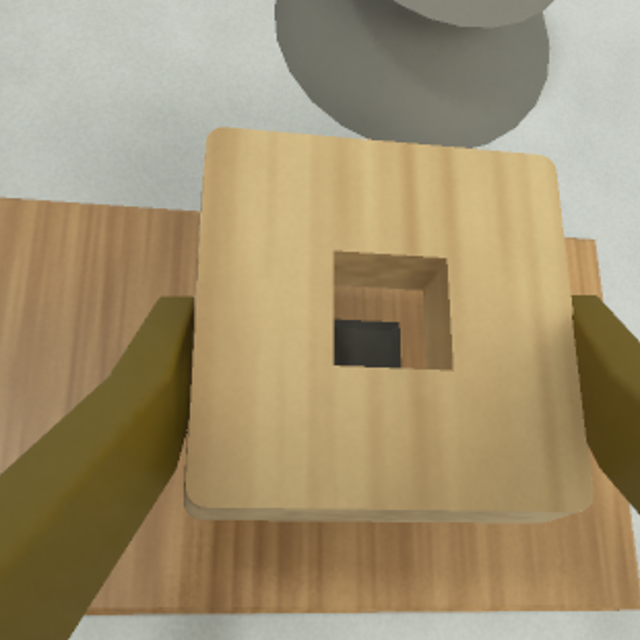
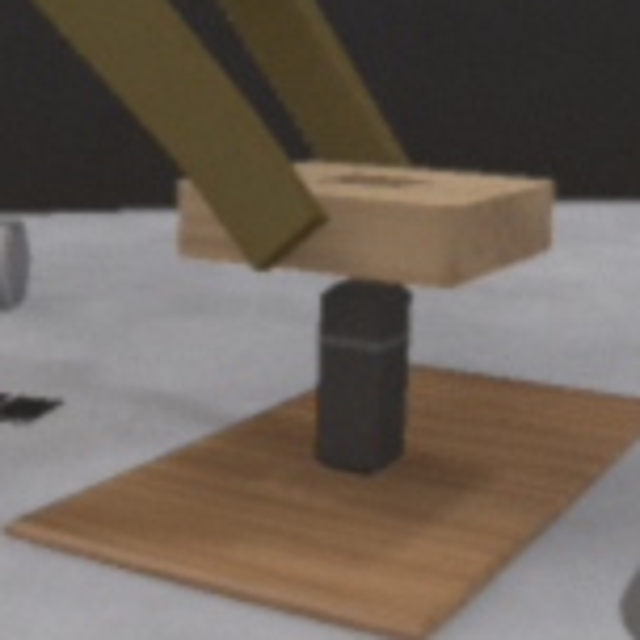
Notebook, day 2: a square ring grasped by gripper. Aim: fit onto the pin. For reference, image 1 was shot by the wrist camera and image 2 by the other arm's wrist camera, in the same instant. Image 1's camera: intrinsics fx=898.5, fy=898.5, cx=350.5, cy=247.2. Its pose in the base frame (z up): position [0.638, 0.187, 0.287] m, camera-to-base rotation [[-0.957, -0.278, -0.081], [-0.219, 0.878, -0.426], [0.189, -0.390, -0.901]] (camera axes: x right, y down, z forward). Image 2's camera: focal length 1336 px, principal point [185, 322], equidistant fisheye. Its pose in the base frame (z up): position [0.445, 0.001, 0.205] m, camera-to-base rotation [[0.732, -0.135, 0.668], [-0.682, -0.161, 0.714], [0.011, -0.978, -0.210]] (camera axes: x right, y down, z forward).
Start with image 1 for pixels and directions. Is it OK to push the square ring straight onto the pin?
Yes. It's lined up and straight, so guide it straight on.
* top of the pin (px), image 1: [364, 355]
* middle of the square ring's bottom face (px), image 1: [372, 338]
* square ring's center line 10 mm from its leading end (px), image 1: [388, 315]
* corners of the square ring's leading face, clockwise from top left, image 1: [203, 168], [523, 194], [556, 523], [181, 520]
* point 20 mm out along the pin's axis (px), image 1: [396, 310]
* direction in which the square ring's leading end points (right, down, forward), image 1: [-0.19, 0.39, 0.90]
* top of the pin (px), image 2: [366, 281]
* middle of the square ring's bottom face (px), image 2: [372, 252]
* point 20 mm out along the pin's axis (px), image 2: [370, 166]
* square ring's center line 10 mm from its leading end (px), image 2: [374, 194]
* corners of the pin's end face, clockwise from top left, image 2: [335, 282], [356, 276], [397, 280], [377, 287]
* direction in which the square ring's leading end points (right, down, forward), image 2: [-0.01, 0.98, 0.21]
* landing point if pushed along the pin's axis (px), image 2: [371, 282]
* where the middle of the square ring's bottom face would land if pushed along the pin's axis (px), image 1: [364, 349]
